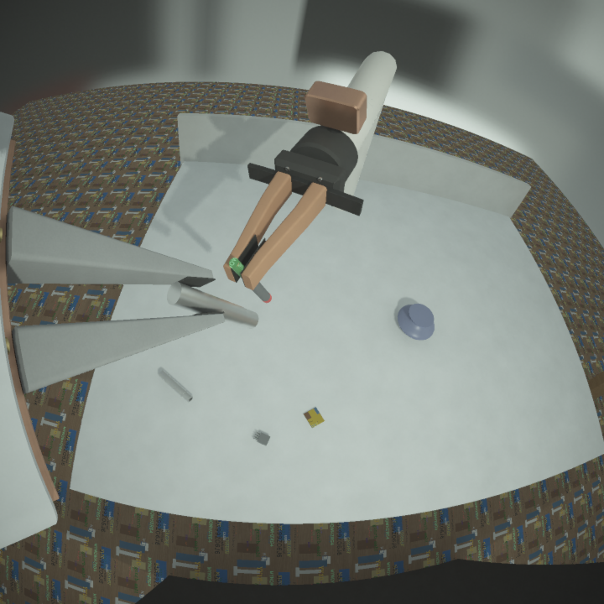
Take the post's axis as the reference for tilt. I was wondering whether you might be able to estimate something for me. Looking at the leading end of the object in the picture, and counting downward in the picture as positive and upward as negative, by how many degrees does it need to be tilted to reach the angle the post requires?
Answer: -3°
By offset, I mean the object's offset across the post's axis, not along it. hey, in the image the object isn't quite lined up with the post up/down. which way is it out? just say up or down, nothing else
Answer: down
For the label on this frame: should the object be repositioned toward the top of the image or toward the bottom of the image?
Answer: Top
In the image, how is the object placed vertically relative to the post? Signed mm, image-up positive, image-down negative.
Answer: -44 mm
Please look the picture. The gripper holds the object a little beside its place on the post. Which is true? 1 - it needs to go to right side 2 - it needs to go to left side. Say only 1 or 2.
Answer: 2
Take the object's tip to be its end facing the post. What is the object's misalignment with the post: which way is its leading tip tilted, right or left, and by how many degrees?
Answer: Right, 23 degrees
